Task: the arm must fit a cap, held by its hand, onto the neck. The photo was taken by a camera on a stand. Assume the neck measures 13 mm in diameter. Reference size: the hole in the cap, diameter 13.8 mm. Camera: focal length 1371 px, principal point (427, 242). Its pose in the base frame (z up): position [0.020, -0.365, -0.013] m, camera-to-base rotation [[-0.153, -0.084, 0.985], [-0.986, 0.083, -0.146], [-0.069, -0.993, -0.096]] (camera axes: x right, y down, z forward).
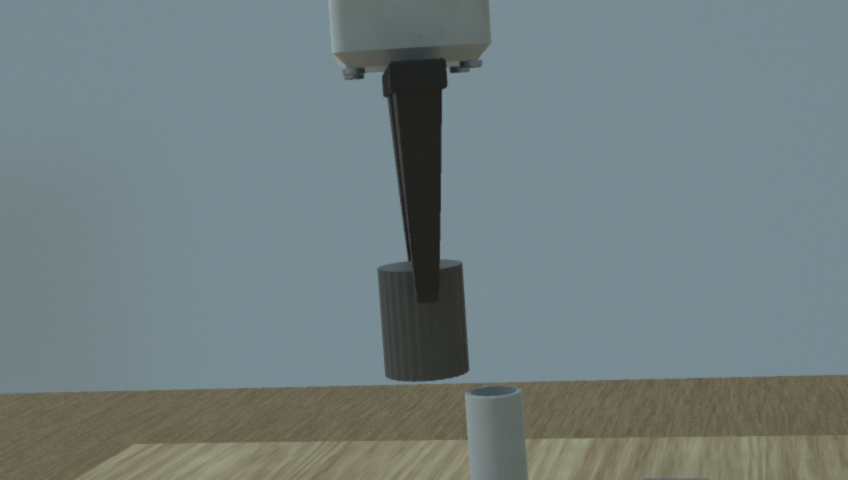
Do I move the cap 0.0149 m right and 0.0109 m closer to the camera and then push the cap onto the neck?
Yes. It's already straight, so go ahead.

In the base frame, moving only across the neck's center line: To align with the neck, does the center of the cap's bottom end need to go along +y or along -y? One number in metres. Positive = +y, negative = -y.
-0.0129

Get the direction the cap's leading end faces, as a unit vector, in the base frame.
[0.02, 0.00, -1.00]

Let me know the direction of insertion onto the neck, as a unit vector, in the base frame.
[0.00, 0.00, -1.00]

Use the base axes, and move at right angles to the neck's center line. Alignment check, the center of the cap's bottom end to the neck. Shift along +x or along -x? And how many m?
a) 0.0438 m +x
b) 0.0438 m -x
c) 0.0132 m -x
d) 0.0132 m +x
c
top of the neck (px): (493, 391)
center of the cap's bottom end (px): (427, 372)
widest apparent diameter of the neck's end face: 57 px
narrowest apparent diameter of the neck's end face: 12 px
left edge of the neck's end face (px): (464, 393)
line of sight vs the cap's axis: 78°
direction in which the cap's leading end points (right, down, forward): [0.07, 0.99, 0.11]
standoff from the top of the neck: 0.0032 m
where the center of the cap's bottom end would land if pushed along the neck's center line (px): (428, 385)
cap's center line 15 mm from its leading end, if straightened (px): (422, 308)
